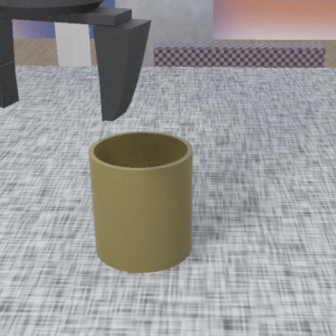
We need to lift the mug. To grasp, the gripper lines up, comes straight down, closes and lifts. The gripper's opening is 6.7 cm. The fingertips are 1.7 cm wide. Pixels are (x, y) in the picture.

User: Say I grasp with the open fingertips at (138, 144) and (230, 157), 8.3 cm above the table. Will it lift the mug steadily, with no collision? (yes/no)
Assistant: no
